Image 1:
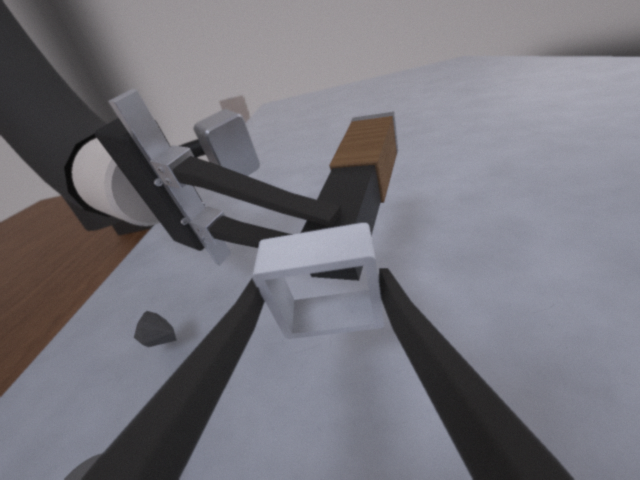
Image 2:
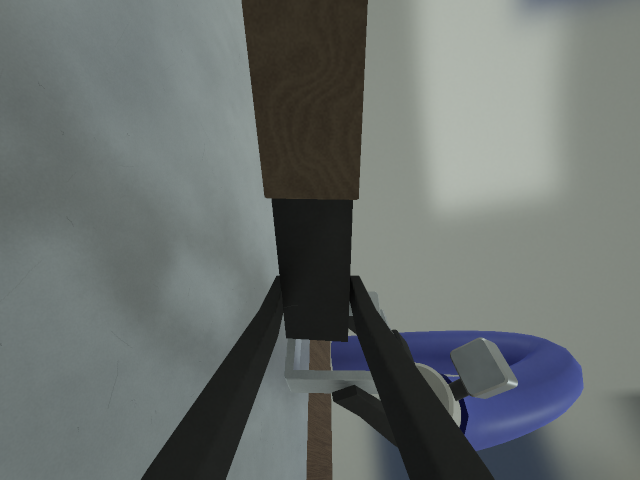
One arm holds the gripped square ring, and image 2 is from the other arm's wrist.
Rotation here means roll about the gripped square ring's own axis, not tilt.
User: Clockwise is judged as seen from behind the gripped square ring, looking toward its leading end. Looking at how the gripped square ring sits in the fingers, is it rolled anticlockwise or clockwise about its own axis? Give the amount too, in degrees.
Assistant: 12° anticlockwise
